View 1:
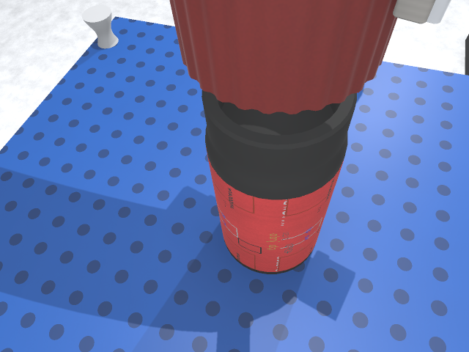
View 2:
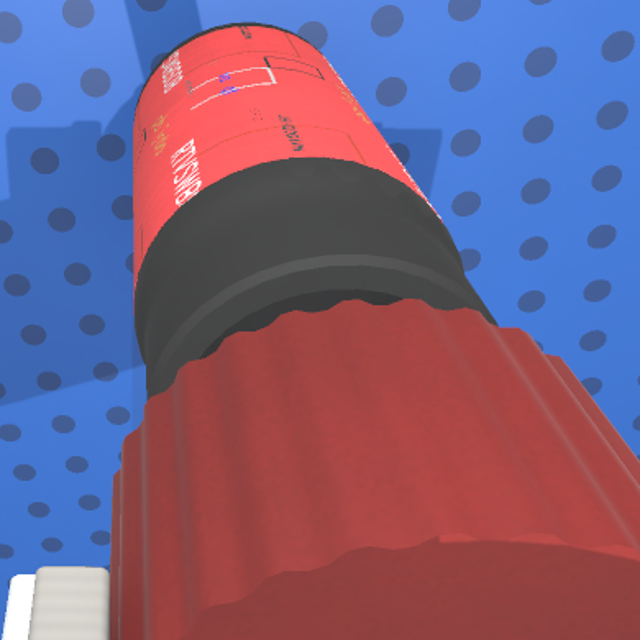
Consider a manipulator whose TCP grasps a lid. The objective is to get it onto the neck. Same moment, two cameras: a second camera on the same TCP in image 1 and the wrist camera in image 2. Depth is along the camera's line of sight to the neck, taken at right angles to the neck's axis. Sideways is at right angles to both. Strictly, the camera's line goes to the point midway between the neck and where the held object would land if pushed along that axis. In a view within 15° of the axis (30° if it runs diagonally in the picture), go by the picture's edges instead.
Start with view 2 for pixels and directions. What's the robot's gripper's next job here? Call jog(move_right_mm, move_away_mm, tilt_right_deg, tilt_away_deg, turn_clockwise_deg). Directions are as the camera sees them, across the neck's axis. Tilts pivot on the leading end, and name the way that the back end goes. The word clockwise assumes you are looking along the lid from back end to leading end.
jog(0.4, 1.3, 0, 0, 0)
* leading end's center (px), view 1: [280, 40]
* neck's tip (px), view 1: [278, 86]
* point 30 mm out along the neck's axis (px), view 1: [283, 1]
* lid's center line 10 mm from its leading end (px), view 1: [281, 9]
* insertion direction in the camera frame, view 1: [0.05, 0.55, 0.83]
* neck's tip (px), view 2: [327, 414]
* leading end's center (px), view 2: [350, 497]
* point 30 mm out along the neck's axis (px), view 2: [384, 595]
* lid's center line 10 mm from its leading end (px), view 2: [371, 564]
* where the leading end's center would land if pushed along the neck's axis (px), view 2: [323, 407]
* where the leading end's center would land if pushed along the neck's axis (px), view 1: [277, 83]
